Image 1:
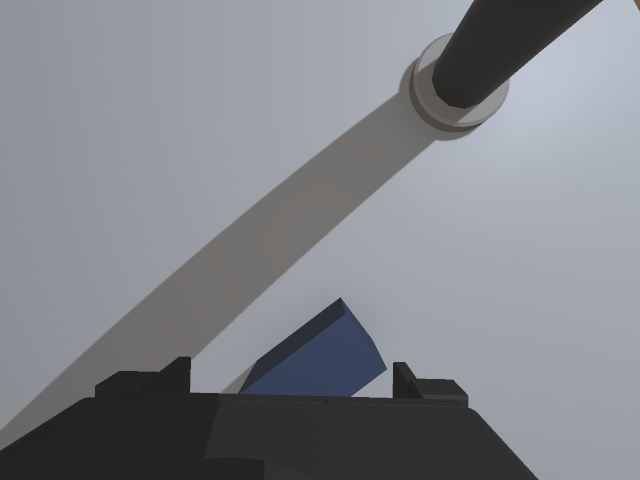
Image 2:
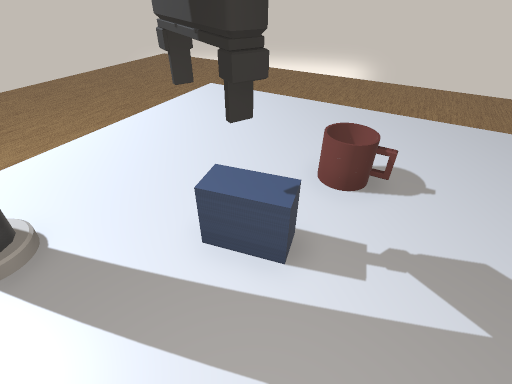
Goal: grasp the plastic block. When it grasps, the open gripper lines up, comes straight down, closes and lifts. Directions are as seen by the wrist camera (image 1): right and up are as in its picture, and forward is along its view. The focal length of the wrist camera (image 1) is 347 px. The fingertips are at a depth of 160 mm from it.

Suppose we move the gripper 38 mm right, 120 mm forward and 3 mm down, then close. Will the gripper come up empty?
Yes

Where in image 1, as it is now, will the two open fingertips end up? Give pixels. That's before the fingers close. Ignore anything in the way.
(293, 320) and (408, 323)
